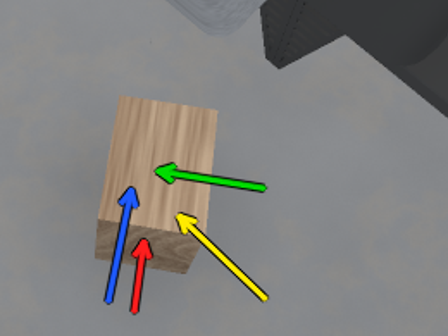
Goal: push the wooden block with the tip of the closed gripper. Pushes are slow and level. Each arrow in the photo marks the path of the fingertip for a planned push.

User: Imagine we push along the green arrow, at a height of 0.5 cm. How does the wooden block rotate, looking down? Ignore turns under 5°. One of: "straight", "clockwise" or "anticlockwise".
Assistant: anticlockwise
